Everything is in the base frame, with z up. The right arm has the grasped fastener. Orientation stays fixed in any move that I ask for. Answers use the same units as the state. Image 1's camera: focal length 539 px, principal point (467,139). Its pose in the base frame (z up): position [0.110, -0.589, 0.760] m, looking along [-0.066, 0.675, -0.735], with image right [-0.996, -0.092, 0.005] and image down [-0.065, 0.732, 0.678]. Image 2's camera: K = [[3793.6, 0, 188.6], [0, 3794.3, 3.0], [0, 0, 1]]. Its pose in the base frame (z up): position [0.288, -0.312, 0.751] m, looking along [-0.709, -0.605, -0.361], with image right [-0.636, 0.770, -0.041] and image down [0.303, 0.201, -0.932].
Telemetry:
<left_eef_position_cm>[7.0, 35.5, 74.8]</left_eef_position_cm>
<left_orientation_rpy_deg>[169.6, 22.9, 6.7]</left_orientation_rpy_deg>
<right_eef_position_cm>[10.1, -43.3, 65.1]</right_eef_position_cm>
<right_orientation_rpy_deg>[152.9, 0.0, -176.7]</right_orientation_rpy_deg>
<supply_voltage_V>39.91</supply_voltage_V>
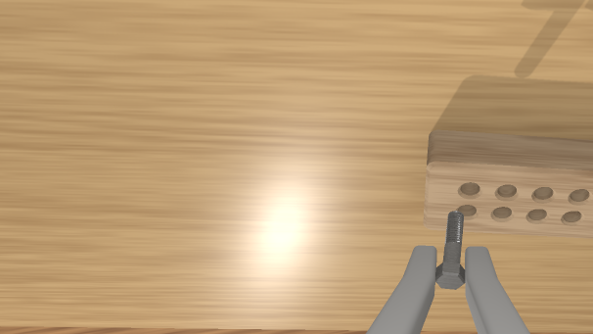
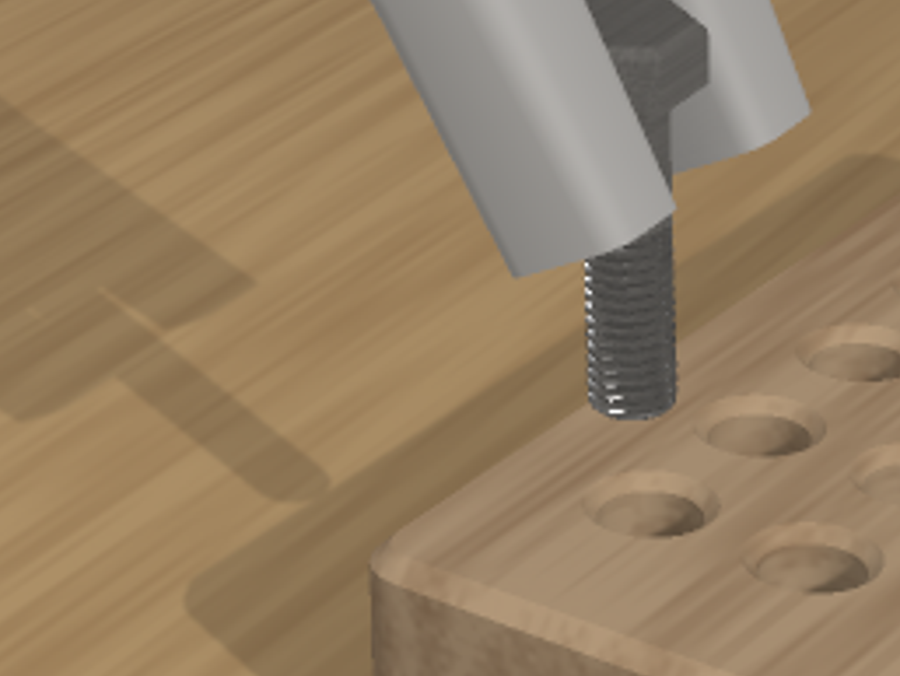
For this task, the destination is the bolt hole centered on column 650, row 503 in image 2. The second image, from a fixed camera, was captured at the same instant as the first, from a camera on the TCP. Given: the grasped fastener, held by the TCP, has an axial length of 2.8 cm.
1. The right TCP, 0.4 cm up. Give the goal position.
[10.1, -43.3, 65.5]
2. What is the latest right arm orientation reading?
[152.9, 0.0, -176.7]
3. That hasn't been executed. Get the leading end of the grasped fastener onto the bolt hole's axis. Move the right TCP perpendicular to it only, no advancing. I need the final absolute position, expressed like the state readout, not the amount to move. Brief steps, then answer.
Now at [10.1, -43.3, 65.1]
Move by [-0.5, -0.2, 0.0]
x: 10.1 - 0.5 = 9.6
y: -43.3 - 0.2 = -43.5
z: 65.1 + 0.0 = 65.1
Answer: [9.6, -43.5, 65.1]
